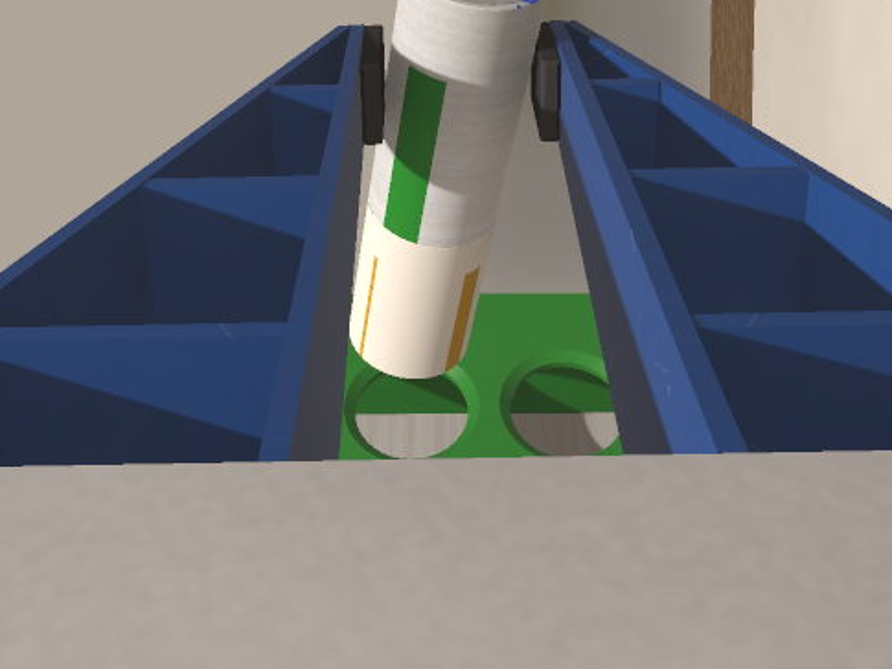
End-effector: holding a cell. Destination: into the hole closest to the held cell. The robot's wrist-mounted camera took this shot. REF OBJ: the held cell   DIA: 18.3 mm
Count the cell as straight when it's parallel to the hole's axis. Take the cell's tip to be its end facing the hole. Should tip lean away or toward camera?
away
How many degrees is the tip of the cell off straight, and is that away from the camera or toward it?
4.6°, toward the camera
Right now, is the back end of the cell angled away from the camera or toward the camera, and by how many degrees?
Away from the camera, 4.6 degrees
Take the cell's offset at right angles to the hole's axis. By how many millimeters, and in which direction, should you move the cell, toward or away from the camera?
5.1 mm away from the camera
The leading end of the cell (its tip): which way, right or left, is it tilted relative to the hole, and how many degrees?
Left, 9.2°
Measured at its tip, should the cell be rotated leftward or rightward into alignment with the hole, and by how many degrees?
Rightward, 9.2°
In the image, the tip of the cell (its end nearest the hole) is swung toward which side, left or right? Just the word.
left
